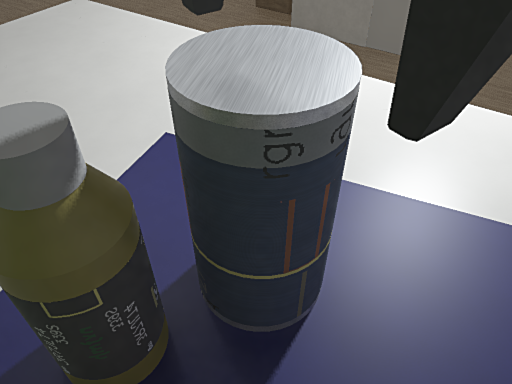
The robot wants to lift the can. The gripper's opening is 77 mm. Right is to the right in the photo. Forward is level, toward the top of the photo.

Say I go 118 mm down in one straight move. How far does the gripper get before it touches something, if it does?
About 16 mm
